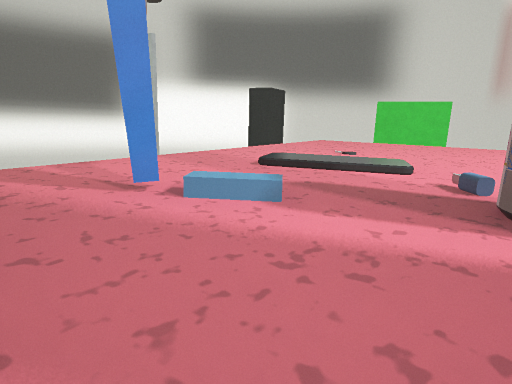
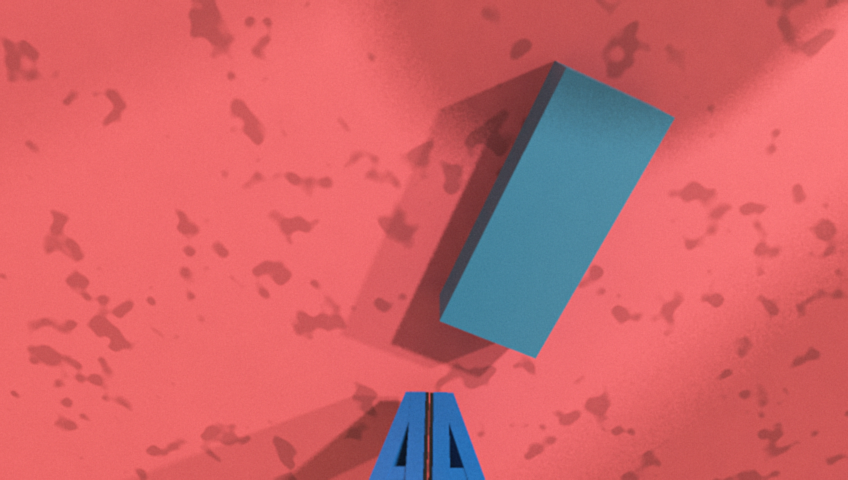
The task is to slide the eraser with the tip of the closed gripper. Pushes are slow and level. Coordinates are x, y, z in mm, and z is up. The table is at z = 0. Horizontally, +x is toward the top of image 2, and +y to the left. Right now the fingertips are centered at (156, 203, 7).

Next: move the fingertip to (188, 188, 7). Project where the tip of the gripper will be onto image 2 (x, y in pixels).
(496, 299)

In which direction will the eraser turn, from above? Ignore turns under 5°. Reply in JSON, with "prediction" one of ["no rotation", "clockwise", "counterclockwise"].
{"prediction": "no rotation"}
